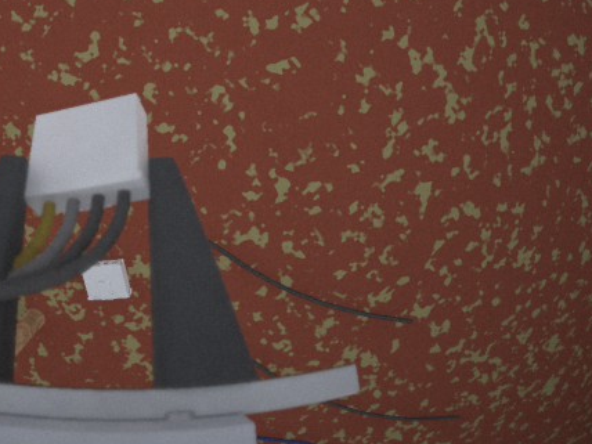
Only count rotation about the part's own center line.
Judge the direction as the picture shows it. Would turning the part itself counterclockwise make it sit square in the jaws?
no
